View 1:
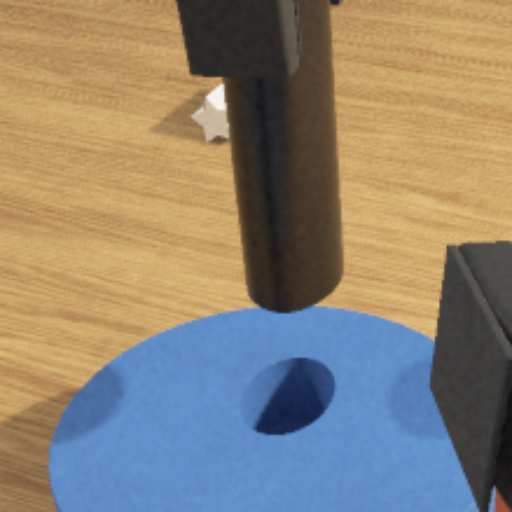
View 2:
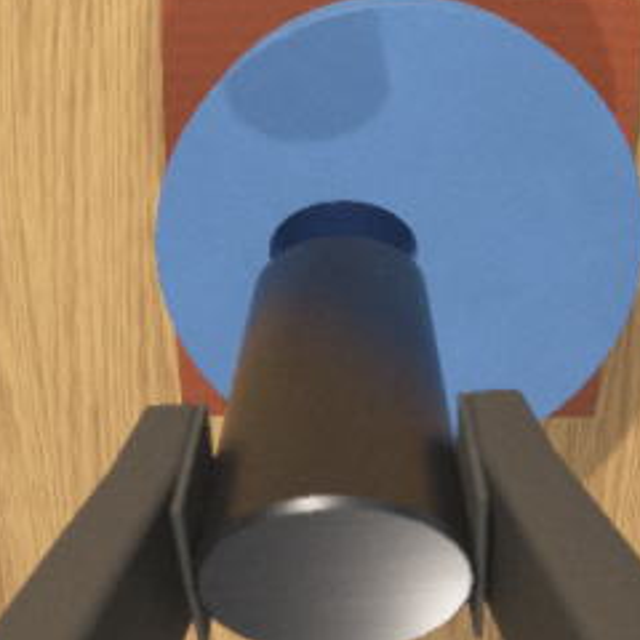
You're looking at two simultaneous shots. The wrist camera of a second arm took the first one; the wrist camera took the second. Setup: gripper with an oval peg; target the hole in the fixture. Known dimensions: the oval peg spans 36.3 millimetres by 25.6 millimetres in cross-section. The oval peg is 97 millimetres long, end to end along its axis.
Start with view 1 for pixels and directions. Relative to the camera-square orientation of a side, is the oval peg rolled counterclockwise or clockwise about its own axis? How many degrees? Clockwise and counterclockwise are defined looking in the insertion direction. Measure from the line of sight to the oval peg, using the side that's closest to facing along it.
17 deg clockwise
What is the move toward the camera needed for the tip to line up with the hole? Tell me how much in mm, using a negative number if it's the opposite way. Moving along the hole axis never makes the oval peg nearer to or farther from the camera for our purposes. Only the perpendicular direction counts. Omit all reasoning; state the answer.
-1.6
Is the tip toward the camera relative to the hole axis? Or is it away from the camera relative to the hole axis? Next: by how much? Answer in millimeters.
1.6 mm toward
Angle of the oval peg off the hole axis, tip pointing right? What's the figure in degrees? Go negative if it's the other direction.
0
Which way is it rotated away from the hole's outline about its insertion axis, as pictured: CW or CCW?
CCW
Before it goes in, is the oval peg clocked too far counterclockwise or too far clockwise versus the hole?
counterclockwise
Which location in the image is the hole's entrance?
[288, 394]
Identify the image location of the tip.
[295, 278]
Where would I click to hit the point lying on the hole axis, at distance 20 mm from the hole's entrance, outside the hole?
[282, 338]
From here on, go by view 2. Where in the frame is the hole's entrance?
[343, 251]
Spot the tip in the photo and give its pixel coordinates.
[340, 291]
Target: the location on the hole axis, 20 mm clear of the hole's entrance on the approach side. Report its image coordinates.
[342, 279]
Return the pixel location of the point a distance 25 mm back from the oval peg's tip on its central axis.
[338, 341]
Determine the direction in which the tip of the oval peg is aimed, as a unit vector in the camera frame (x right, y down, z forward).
[-0.09, -0.54, 0.84]
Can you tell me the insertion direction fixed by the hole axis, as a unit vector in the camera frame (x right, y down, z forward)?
[-0.09, -0.54, 0.84]
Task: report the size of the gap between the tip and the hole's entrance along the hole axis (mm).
40.5
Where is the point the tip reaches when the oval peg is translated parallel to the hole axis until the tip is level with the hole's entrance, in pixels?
[342, 230]
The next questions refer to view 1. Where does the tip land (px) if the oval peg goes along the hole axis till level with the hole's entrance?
[305, 396]
